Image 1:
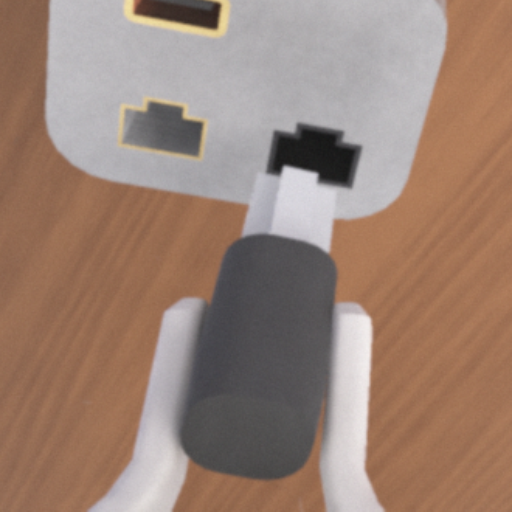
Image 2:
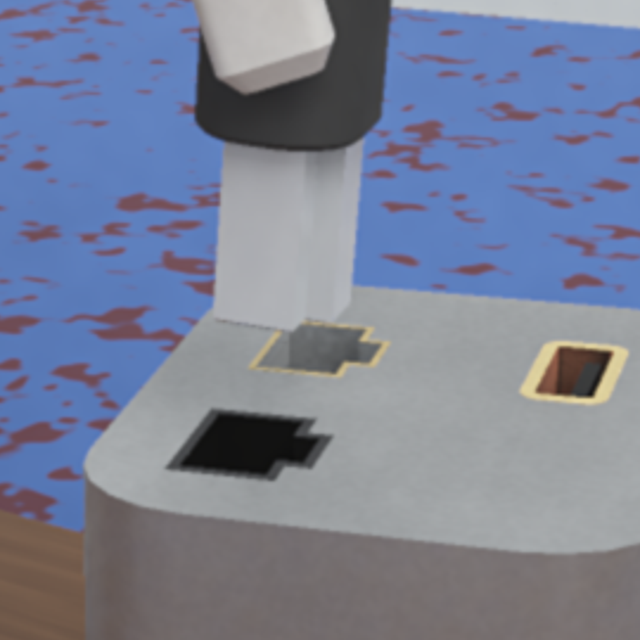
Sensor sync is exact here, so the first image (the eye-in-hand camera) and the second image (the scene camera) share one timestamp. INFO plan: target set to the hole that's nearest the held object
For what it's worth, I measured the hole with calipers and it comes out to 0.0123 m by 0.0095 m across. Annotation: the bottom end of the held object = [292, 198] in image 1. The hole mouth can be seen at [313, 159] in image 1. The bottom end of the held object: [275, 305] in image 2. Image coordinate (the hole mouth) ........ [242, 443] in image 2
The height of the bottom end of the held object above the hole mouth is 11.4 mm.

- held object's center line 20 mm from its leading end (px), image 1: [273, 302]
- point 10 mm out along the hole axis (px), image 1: [306, 204]
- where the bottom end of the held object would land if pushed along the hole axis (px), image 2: [272, 436]
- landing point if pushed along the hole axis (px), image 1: [302, 147]
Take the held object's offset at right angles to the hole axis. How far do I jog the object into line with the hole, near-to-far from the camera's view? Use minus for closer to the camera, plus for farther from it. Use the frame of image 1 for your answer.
+2.1 mm
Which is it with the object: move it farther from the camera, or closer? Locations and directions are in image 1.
Move it farther from the camera, 2.1 mm.
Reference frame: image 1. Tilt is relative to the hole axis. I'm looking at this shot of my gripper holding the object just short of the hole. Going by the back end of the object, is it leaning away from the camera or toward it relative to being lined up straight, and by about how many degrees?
Toward the camera, 3°
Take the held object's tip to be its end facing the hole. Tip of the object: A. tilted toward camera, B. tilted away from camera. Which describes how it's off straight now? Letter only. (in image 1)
B
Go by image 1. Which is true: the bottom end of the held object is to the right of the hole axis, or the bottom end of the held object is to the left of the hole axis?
left
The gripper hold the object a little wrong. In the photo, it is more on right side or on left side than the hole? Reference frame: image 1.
Left side
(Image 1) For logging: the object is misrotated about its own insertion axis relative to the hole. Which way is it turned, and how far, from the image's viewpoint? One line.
clockwise 3 degrees
